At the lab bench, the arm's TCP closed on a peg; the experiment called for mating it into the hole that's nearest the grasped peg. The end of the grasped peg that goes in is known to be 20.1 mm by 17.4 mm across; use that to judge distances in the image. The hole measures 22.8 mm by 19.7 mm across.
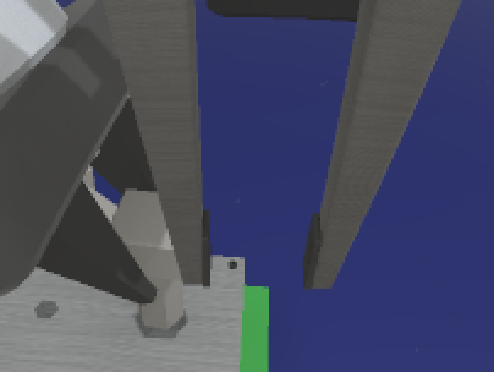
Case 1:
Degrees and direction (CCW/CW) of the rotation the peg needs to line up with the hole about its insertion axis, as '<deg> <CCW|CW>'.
7 CCW
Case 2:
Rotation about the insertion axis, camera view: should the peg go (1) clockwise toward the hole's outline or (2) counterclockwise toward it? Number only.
2
